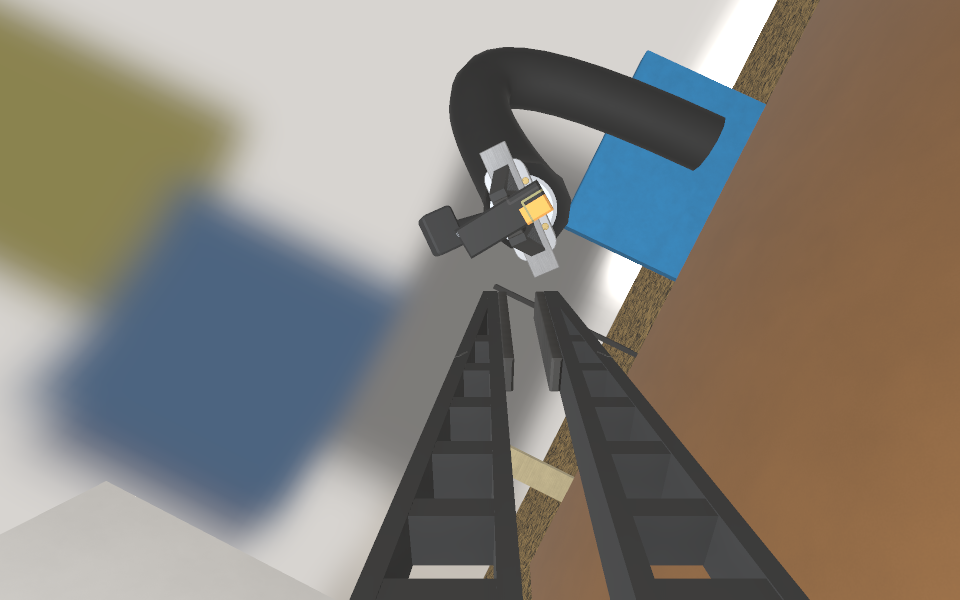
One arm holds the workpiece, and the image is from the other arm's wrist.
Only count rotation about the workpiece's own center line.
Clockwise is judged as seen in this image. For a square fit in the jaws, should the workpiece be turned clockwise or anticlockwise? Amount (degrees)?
clockwise, 6.4 degrees
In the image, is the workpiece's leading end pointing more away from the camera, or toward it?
toward
